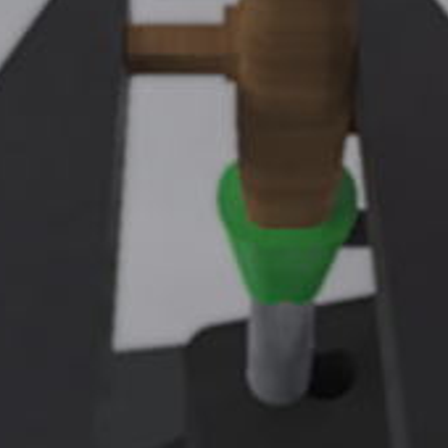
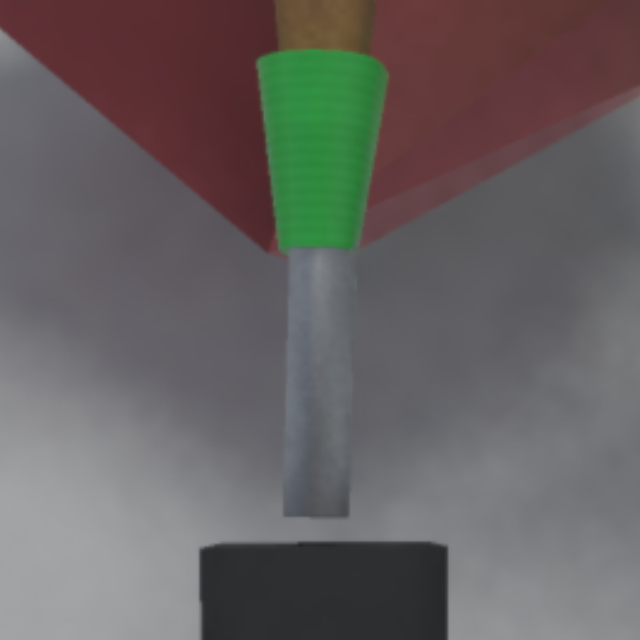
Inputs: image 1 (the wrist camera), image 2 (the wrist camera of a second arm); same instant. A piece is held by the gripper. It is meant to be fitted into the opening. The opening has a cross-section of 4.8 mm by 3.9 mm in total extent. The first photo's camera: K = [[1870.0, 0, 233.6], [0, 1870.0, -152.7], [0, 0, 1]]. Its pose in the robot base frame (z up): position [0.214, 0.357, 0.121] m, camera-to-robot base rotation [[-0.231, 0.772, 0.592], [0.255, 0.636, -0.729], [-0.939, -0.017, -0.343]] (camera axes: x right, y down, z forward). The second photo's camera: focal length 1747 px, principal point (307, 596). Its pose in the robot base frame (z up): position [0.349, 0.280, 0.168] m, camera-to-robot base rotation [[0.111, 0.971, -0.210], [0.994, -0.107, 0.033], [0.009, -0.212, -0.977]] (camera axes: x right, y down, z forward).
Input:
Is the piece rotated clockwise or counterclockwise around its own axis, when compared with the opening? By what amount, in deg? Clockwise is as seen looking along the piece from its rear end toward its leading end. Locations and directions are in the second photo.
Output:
clockwise, 11 deg
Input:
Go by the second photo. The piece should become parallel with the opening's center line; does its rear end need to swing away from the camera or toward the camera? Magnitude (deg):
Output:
away, 1 deg
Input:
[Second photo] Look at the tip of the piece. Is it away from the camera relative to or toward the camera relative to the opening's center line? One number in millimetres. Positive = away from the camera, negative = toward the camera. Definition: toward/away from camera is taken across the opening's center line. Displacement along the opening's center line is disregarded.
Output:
-3.6
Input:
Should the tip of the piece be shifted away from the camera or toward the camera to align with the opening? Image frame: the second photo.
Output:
away
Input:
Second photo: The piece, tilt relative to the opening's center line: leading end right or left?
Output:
left
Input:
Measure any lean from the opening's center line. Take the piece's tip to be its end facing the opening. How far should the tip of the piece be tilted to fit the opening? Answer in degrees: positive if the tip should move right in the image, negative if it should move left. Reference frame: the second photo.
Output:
+2°
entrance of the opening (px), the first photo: (324, 370)
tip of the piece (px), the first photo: (278, 377)
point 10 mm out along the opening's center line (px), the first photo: (329, 301)
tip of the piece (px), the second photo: (310, 517)
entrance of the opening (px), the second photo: (300, 545)
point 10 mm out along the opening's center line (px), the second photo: (298, 375)
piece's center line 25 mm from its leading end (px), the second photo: (323, 73)
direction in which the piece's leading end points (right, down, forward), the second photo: [-0.03, 1.00, 0.06]
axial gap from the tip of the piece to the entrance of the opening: 1.7 mm
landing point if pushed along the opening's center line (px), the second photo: (311, 546)
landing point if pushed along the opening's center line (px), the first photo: (278, 387)
